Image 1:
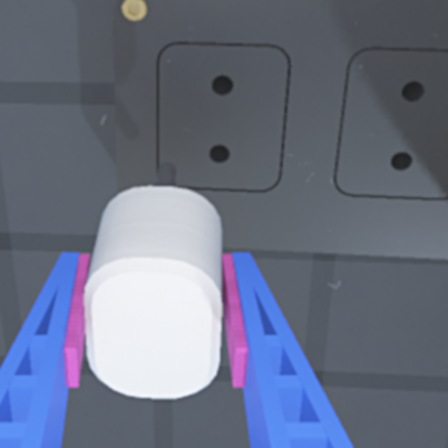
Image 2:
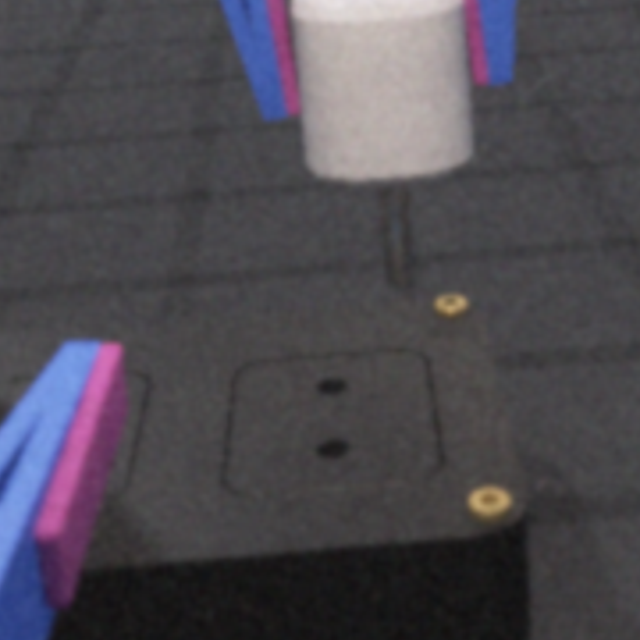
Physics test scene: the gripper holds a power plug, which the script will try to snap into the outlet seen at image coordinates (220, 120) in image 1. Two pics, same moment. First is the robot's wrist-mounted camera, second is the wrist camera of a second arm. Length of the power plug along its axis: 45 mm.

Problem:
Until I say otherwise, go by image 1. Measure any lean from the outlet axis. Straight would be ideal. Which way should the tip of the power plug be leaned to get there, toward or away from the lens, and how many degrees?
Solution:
Away from the lens, 4°
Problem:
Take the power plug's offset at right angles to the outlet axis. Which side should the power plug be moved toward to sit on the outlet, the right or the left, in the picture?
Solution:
right
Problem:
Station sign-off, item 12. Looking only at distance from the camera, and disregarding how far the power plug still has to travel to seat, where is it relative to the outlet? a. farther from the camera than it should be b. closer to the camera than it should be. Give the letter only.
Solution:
a
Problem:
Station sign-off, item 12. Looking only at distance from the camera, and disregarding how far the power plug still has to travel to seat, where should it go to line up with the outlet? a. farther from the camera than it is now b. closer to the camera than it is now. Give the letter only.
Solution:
b
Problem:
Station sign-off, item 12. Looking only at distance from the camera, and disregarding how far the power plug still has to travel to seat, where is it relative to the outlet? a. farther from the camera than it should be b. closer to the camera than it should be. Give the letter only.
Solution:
a
